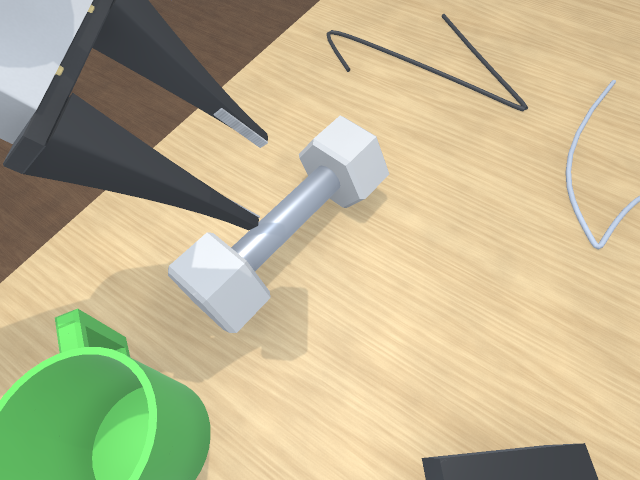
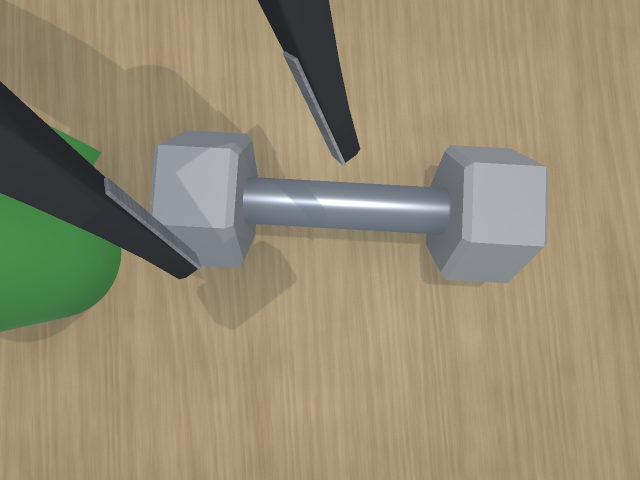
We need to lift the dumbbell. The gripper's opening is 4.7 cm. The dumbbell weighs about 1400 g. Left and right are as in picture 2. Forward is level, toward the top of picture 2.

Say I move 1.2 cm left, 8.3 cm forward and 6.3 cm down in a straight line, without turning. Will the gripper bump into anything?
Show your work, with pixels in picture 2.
Path of the gripper's tip: (269, 210) to (263, 50)
Height above the table: 11.7 cm to 5.3 cm
Nothing is in the way.
Answer: No
